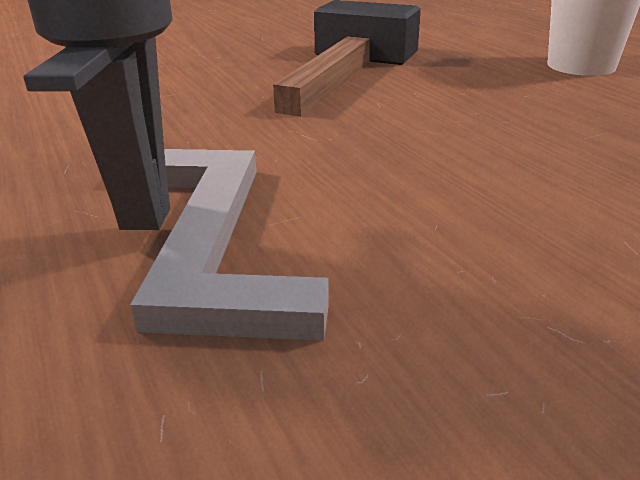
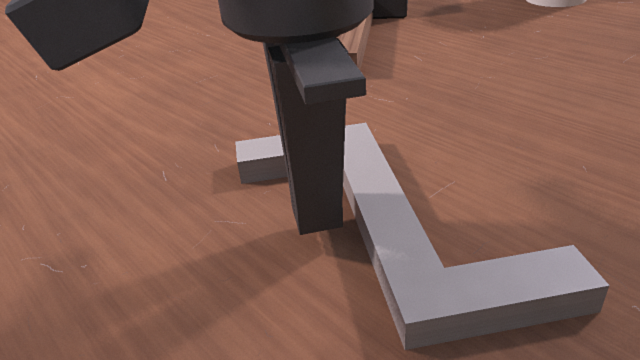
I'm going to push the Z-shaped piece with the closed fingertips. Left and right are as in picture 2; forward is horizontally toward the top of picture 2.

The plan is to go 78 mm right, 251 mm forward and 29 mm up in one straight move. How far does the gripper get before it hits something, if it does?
About 21 mm
